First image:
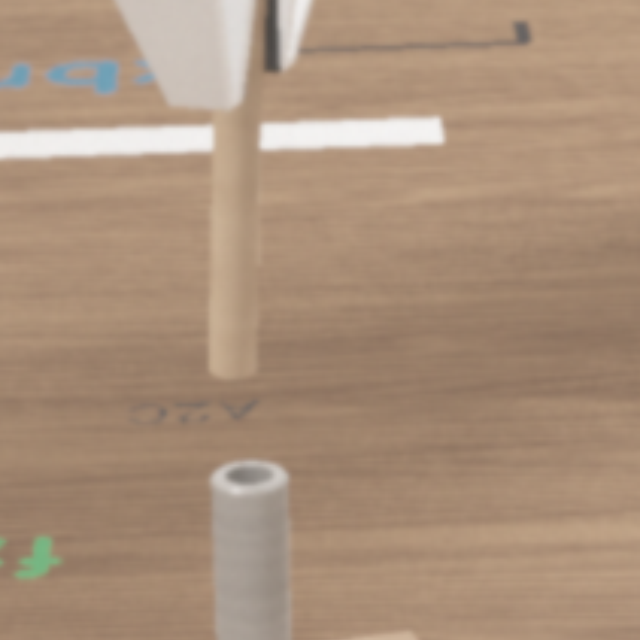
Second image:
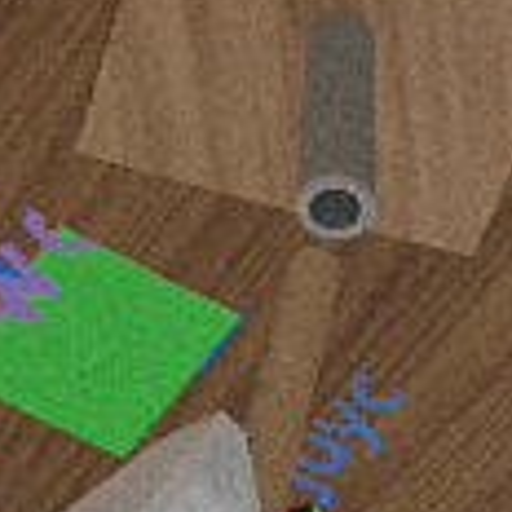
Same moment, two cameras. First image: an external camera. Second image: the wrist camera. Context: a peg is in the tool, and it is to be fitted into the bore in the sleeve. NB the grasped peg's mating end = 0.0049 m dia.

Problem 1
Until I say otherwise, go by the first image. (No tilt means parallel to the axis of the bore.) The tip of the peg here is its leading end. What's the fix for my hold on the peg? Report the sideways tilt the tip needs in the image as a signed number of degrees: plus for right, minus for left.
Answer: 2°

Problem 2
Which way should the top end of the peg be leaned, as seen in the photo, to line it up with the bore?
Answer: Left

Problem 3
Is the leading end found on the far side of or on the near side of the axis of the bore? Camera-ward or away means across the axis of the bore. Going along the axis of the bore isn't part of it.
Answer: near side

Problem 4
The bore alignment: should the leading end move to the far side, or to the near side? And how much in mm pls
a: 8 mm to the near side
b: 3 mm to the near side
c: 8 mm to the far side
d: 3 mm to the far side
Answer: d

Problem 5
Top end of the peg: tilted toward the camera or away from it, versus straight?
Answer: Toward

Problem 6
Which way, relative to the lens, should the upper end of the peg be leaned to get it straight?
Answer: Away from the lens

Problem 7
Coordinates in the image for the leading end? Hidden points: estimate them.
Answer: (232, 368)

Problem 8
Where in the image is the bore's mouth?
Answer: (249, 475)

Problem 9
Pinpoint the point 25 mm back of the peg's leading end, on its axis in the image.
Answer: (236, 147)

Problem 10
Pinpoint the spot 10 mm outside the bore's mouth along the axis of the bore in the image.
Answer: (247, 388)

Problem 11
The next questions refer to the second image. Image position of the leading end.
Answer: (314, 267)

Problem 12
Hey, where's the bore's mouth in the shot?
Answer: (335, 209)

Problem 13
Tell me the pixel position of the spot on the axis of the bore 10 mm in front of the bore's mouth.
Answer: (333, 269)

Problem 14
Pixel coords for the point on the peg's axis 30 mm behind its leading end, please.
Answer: (262, 477)

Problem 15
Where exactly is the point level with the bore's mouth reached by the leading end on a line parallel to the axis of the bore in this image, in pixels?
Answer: (317, 187)

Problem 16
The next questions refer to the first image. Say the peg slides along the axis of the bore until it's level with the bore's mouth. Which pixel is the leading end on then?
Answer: (235, 486)
